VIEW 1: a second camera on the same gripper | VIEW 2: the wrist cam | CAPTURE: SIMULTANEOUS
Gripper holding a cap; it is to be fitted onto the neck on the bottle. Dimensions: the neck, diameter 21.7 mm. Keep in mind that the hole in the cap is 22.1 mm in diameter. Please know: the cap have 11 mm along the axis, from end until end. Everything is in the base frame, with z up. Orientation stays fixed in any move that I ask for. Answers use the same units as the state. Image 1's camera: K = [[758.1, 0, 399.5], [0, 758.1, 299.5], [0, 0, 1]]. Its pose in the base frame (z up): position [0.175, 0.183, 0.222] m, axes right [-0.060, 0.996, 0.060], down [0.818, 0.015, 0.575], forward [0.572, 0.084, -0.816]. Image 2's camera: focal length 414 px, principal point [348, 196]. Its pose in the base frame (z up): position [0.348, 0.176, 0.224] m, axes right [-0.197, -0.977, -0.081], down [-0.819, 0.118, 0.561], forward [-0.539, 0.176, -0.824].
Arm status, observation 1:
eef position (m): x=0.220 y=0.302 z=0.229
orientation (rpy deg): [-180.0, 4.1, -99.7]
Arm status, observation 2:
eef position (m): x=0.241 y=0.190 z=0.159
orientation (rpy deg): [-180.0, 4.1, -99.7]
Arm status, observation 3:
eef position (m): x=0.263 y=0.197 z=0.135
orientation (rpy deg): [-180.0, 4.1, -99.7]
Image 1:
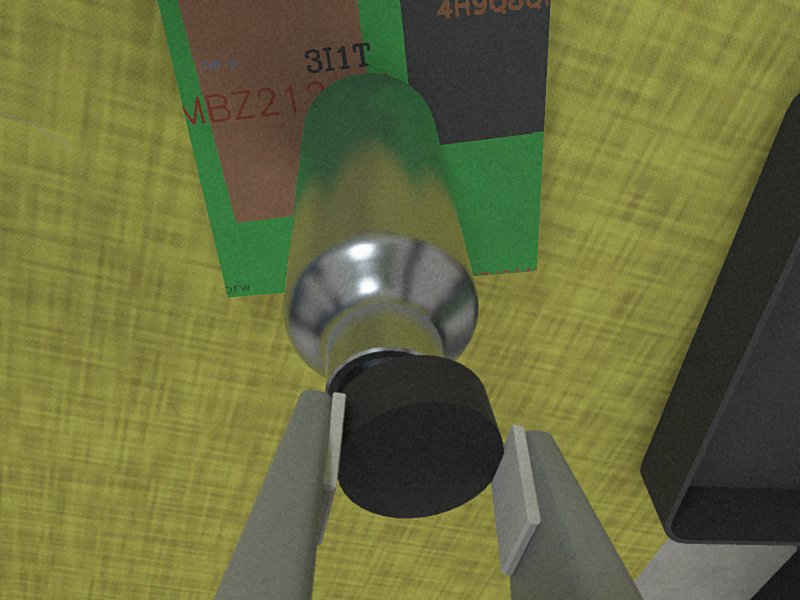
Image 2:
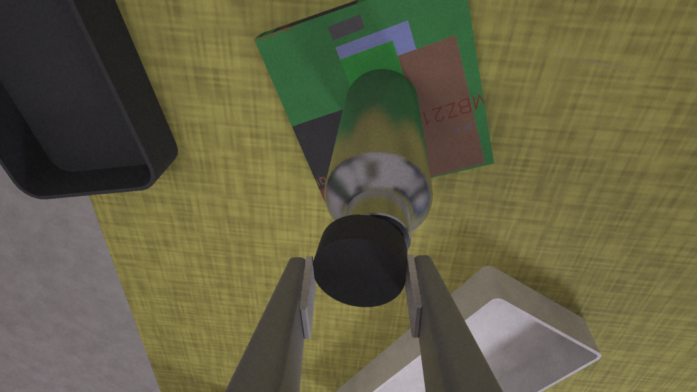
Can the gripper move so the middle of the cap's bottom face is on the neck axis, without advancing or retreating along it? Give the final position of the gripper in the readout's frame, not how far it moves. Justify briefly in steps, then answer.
Now at x=0.263 y=0.197 z=0.135
Move by x=-0.001 y=-0.004 z=0.000
x: 0.263 - 0.001 = 0.262
y: 0.197 - 0.004 = 0.193
z: 0.135 + 0.000 = 0.135
=> x=0.262 y=0.193 z=0.135

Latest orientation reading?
[-180.0, 4.1, -99.7]

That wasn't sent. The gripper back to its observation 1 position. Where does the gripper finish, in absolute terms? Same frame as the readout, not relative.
x=0.220 y=0.302 z=0.229
